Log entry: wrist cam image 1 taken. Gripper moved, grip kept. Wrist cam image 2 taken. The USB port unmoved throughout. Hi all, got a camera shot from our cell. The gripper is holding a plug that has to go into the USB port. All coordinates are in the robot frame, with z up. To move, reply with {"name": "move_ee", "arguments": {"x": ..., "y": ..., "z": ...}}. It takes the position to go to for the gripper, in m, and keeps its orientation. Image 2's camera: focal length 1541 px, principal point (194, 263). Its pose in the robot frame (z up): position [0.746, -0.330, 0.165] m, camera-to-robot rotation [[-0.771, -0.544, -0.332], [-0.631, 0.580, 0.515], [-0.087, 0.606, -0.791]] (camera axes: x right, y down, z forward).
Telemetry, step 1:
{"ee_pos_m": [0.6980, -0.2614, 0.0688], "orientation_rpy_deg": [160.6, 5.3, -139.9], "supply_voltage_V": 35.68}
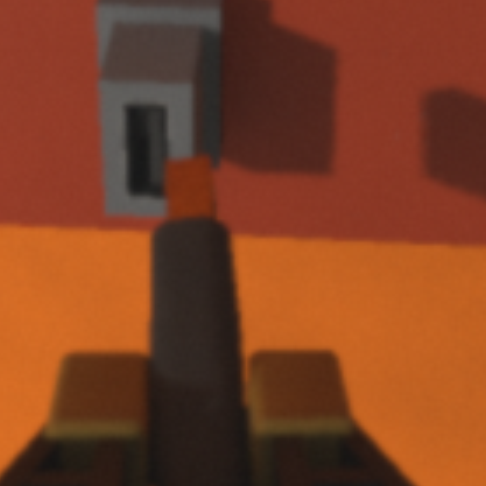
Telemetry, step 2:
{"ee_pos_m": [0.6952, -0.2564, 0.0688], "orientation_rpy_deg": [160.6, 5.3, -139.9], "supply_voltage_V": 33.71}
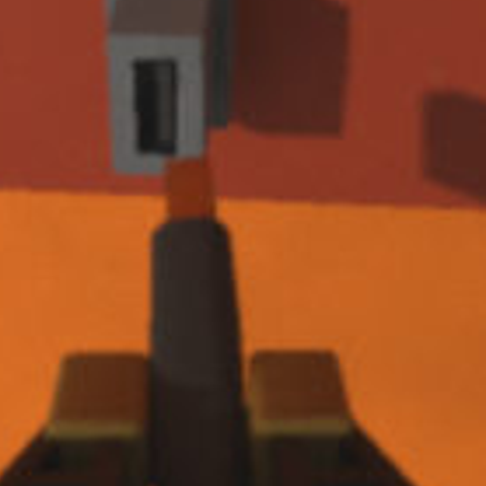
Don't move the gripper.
{"name": "move_ee", "arguments": {"x": 0.6952, "y": -0.2564, "z": 0.0688}}
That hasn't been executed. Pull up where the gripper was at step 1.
[0.6980, -0.2614, 0.0688]
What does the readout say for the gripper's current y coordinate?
-0.2564
